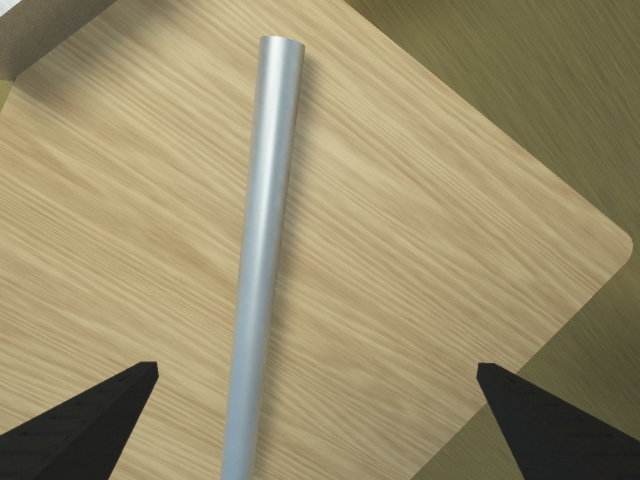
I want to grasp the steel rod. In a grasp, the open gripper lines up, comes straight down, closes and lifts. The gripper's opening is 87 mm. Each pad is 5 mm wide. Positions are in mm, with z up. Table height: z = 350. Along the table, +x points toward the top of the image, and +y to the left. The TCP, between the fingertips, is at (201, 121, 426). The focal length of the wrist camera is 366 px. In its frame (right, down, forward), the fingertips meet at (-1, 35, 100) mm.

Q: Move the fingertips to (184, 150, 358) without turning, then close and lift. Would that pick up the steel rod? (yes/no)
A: yes
